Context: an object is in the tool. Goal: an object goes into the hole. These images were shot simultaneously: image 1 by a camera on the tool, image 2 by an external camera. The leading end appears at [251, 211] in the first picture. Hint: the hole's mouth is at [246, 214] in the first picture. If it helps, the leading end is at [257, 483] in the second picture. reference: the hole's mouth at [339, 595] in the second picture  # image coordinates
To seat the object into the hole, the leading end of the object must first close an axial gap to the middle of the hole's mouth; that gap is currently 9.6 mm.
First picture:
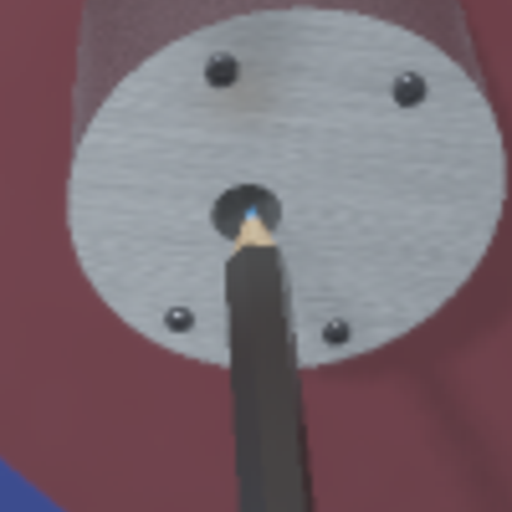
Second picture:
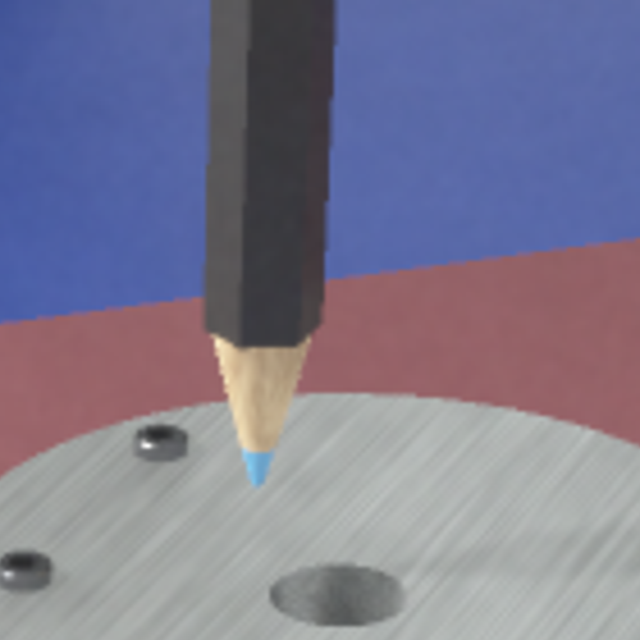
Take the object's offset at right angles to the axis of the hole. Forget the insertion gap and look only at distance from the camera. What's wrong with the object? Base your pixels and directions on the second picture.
Too far from the camera.
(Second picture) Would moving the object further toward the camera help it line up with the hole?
Yes
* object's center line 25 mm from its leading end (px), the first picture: [260, 312]
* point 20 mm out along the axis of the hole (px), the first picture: [252, 289]
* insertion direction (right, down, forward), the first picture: [0.00, -0.77, 0.64]
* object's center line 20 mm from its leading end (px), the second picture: [264, 264]
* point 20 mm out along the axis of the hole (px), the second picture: [349, 383]
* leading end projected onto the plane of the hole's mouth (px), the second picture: [254, 583]
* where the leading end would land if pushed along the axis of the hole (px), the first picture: [248, 176]
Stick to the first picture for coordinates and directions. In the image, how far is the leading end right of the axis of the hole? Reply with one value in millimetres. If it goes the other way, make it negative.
1.0
